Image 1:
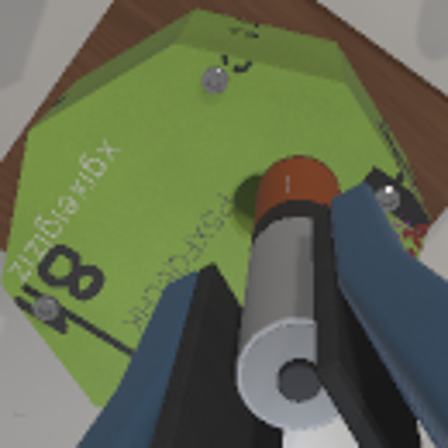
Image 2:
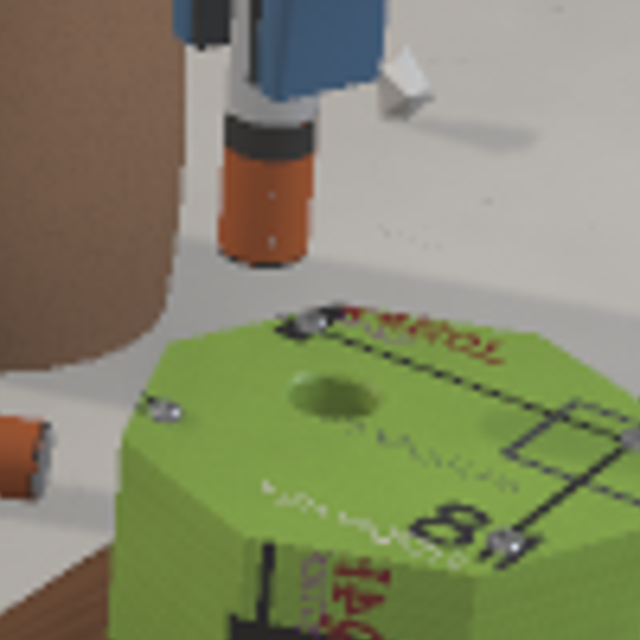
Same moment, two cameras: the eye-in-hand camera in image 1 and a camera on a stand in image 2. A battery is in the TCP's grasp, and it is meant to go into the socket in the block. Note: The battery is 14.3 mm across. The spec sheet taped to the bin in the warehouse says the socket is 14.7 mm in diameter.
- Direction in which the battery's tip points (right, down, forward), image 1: [-0.02, -0.21, 0.98]
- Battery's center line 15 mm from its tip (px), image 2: (268, 163)
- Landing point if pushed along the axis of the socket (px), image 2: (251, 373)
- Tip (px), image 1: (299, 193)
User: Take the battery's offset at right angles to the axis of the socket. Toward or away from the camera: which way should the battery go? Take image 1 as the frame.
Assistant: Away from the camera
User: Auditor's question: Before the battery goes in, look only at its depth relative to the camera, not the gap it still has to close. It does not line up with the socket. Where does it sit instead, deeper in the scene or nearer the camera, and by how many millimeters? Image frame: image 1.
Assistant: Nearer the camera, 12.8 mm
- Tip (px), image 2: (262, 250)
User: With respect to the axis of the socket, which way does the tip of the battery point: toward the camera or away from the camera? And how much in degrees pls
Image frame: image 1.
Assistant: 1° away
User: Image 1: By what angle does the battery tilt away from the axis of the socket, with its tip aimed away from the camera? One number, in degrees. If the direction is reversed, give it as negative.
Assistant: 1
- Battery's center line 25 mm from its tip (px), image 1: (299, 265)
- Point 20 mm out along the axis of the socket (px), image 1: (264, 256)
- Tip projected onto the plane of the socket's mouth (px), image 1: (298, 148)
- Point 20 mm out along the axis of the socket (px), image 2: (344, 280)
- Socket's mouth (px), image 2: (333, 394)
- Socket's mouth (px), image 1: (268, 207)
